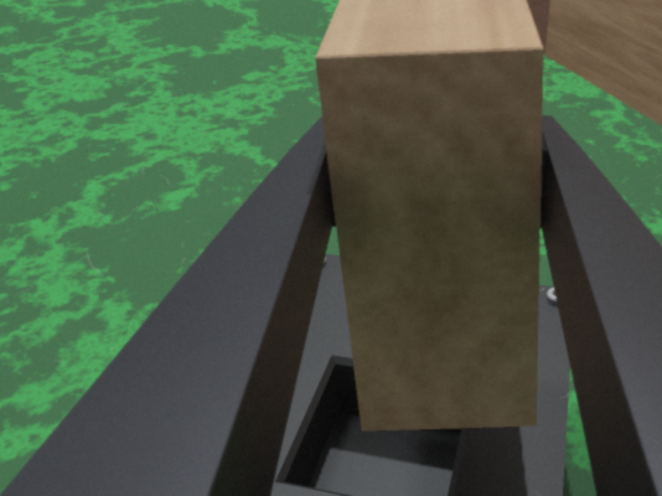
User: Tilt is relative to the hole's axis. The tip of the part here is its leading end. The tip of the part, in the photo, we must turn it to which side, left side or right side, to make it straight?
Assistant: left
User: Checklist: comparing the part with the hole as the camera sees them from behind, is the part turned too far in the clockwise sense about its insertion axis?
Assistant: No
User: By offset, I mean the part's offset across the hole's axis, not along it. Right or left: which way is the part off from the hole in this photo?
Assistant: It's off to the right.
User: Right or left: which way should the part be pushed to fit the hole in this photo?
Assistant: It should be pushed to the left.
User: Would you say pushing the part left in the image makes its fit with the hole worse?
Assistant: No
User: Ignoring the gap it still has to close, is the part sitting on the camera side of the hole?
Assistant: Yes
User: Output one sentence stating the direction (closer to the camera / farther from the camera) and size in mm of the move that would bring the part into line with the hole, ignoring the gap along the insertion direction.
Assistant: Move it 0.9 mm farther from the camera.
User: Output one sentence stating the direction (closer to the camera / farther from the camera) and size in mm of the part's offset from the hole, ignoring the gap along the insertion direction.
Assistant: The part is 0.9 mm closer to the camera.
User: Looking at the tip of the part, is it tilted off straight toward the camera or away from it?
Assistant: Toward
